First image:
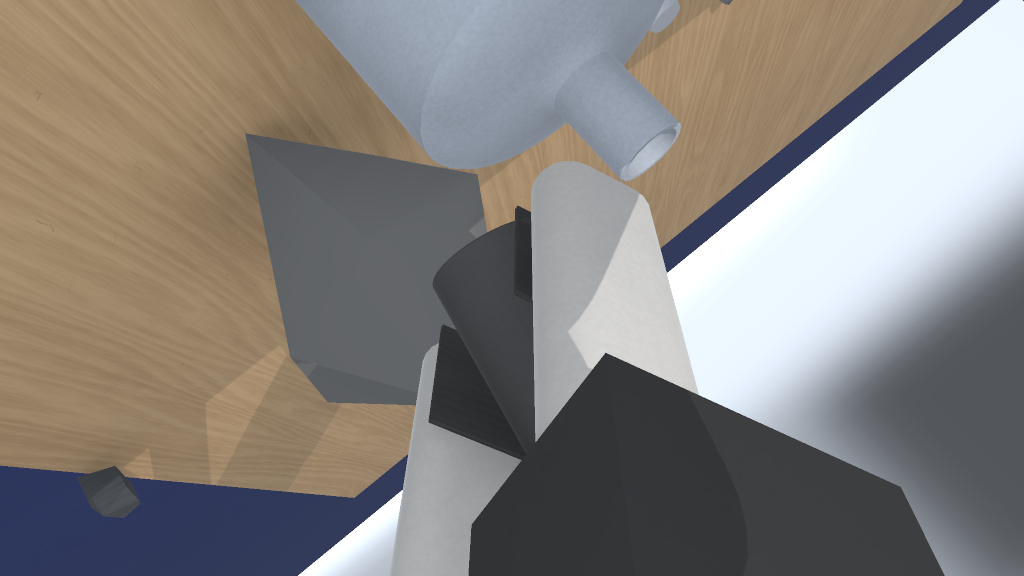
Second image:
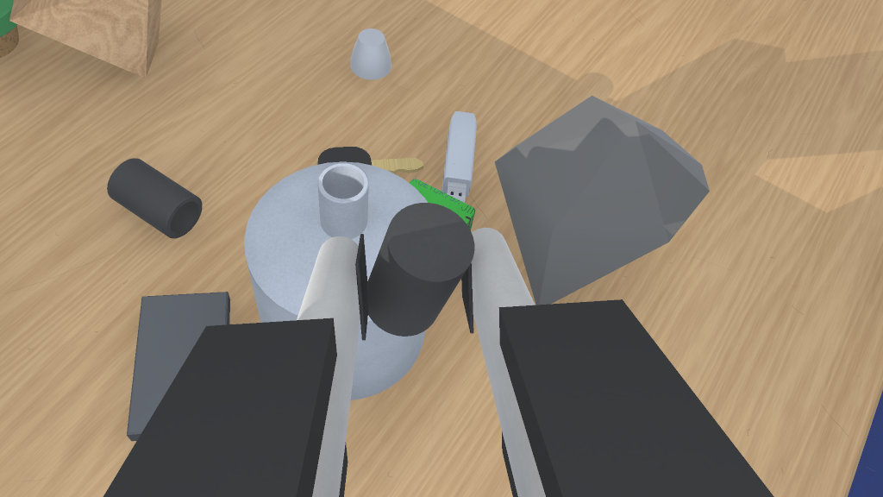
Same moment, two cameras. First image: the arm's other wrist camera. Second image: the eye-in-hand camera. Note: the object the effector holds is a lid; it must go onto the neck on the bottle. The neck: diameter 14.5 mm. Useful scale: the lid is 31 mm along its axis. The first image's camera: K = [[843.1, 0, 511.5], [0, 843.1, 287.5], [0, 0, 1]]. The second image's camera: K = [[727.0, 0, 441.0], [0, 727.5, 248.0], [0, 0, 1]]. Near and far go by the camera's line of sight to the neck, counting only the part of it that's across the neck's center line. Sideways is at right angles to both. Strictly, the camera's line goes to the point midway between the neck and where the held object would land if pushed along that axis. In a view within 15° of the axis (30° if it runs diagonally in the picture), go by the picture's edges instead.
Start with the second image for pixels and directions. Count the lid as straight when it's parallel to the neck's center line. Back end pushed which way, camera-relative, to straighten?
Away from the camera.
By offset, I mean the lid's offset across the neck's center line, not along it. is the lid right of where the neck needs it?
yes
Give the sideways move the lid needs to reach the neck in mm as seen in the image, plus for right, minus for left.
-16.9 mm
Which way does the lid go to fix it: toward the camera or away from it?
Away from the camera, 39.9 mm.
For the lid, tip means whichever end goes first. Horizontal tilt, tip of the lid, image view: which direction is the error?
Left
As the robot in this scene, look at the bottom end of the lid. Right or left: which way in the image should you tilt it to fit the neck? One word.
right
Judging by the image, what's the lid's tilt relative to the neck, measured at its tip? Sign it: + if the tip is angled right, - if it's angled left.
-9°
